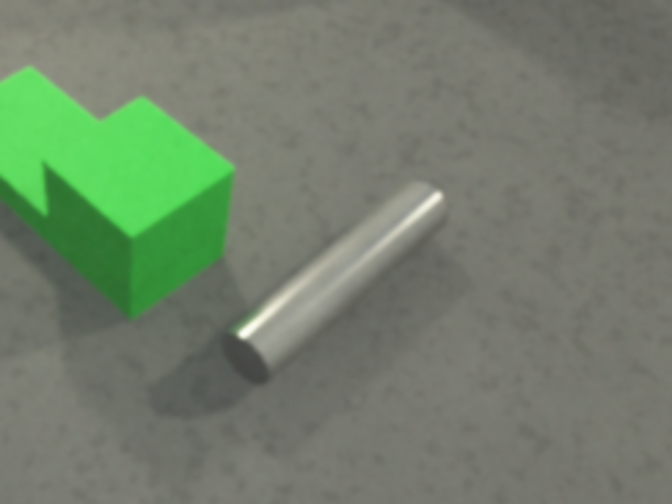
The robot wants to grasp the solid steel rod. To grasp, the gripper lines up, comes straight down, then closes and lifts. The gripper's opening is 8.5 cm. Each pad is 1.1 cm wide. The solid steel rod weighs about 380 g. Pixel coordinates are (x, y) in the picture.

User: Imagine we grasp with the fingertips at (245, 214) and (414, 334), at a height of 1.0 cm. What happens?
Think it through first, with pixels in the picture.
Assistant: Way in: clear.
The fingers overlap it by 1.4 cm from their tips.
Width at the pads: 2.3 cm
Once gripped, the pads press on it head-on.
Weight: about 380 g
Center of mass: (338, 278), 0.1 cm horizontally from the middle of where it's gripped
The pads can hold that.
Answer: It's held firmly, and lifts cleanly.
